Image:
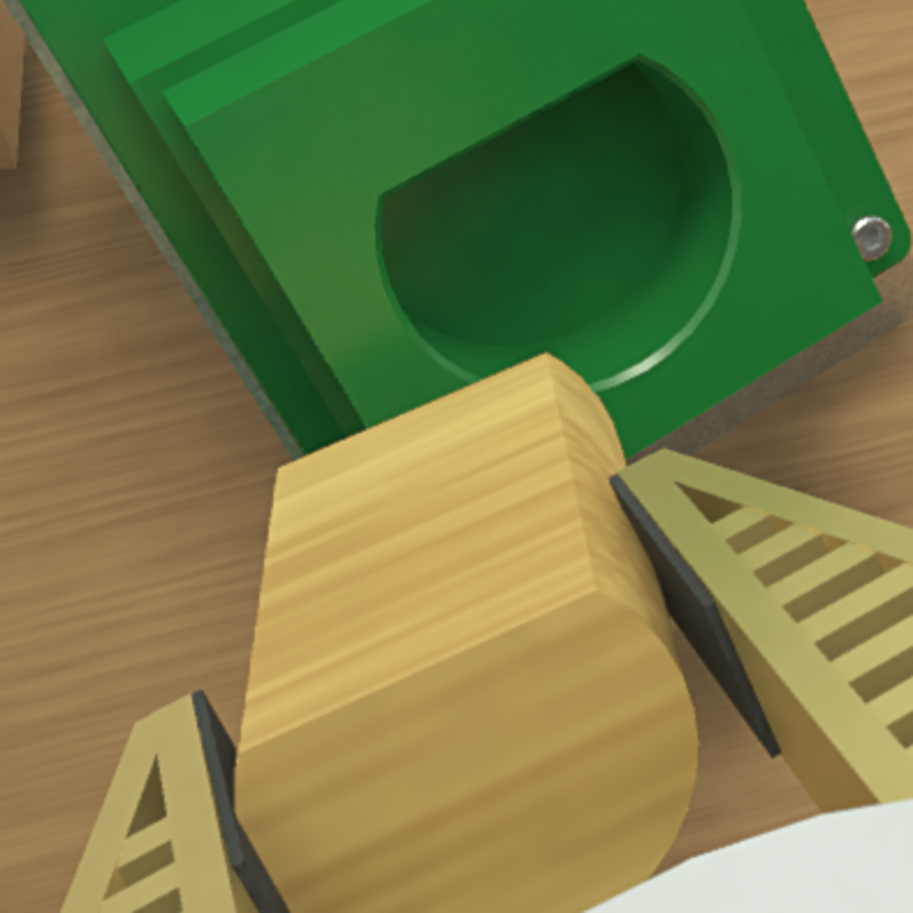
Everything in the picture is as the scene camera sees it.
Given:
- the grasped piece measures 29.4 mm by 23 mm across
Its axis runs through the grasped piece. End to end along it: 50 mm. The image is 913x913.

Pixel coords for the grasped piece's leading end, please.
(454, 491)

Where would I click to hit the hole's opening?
(565, 221)

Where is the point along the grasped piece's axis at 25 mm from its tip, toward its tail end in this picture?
(462, 612)

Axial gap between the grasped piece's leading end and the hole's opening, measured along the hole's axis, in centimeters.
1.10 cm

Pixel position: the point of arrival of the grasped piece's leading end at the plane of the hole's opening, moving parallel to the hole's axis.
(426, 452)

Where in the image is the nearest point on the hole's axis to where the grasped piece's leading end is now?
(599, 249)

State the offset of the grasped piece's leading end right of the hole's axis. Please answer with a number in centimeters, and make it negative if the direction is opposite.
-1.40

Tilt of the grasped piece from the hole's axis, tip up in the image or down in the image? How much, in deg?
1° up

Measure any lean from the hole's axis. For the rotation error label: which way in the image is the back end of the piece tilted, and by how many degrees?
Left, 11°

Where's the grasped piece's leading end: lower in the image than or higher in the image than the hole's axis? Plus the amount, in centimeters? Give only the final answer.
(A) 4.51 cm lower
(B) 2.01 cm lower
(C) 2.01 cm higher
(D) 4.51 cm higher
B

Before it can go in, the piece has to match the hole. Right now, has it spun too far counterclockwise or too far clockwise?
clockwise

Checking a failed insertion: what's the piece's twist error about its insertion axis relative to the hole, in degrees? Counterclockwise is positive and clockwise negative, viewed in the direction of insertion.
-4°
